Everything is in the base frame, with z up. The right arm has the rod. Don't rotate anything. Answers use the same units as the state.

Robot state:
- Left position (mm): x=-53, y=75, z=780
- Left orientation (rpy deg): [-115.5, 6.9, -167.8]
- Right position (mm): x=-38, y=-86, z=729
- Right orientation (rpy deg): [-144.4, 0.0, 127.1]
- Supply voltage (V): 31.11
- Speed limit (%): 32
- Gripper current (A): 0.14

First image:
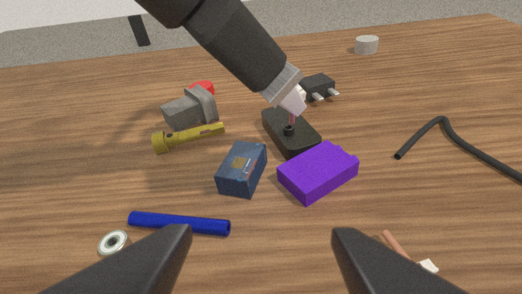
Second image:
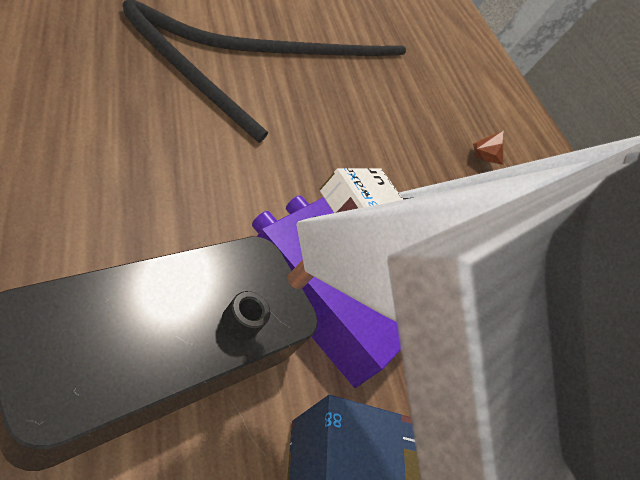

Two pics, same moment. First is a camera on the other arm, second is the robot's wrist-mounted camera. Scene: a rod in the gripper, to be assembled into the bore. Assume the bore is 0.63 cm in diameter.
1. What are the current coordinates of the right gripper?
x=-38, y=-86, z=729

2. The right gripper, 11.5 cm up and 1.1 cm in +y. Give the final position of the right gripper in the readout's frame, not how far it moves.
x=-38, y=-75, z=844

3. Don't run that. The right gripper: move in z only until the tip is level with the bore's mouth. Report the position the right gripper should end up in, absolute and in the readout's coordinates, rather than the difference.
x=-38, y=-86, z=719
